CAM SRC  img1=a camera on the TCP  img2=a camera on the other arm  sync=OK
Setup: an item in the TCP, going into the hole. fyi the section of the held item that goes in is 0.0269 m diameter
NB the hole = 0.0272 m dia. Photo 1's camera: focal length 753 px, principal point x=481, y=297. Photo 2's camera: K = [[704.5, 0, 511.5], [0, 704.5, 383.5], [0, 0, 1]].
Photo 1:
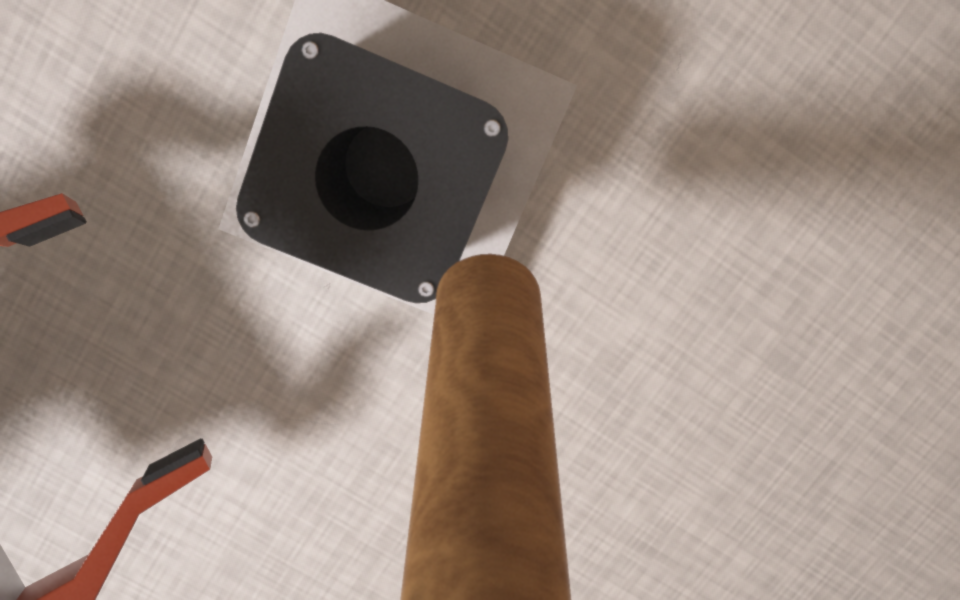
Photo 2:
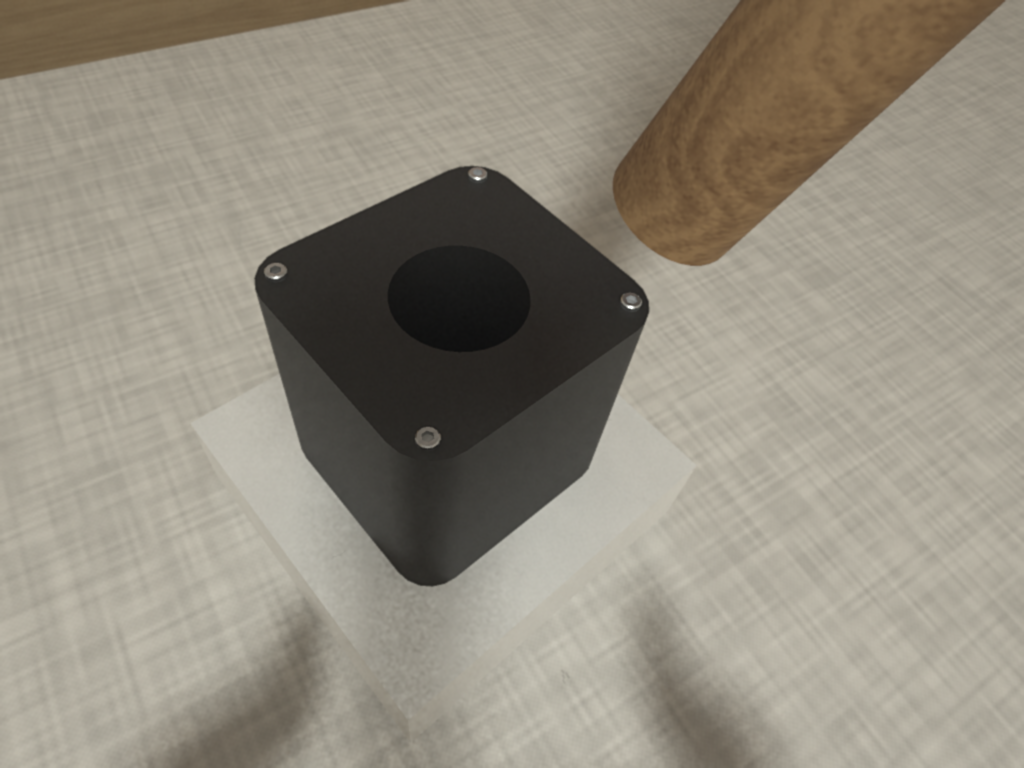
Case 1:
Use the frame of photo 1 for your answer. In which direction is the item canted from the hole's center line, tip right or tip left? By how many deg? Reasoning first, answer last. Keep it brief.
Tip at x=488, y=299
50 mm back along its center line: x=487, y=434
If it were straight, that would be at x=493, y=364
The difference has a component of 5.4 px left
At about 5.08 px/mm, that's 5.4 / 5.08 = 1.1 mm
Its tail end leans asin(1.1 / 50) = 1° that way, so its tip points right
Final answer: 1° right
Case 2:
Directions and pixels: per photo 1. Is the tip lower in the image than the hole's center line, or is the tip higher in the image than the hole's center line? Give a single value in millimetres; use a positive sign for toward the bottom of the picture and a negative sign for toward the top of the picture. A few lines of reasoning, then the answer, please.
Tip at x=488, y=299, hole at x=366, y=179
Gap along the axis ≈ 12.0 mm
Pushed straight in, it lands at x=487, y=288
Its miss has a component of 109.3 px toward the bottom of the picture
Scale that way ≈ 3.7 px/mm
Offset = 109.3 / 3.7 = 29.5 mm
Final answer: +29.5
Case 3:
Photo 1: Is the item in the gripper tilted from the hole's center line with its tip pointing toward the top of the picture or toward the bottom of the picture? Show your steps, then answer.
Tip at x=488, y=299
50 mm back along its center line: x=487, y=434
If it were straight, that would be at x=493, y=364
The difference has a component of 74.8 px toward the bottom of the picture
At about 4.75 px/mm, that's 74.8 / 4.75 = 15.7 mm
Its tail end leans asin(15.7 / 50) = 18° that way, so its tip points toward the top of the picture
Final answer: Up
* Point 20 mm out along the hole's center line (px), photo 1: x=355, y=187
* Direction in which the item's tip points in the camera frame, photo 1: [0.01, -0.54, 0.84]
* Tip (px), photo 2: x=673, y=206
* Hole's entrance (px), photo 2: x=459, y=295
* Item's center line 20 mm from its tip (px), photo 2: x=739, y=134
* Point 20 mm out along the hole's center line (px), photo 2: x=464, y=214
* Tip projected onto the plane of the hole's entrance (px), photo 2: x=657, y=251
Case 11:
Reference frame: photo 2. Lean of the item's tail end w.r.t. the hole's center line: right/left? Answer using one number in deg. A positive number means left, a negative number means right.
-17
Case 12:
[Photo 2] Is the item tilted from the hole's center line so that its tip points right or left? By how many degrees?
17° left
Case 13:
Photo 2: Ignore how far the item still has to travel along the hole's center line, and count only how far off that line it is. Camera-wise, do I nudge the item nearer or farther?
nearer
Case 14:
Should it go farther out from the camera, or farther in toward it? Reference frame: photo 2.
Farther in toward the camera, 23.6 mm.
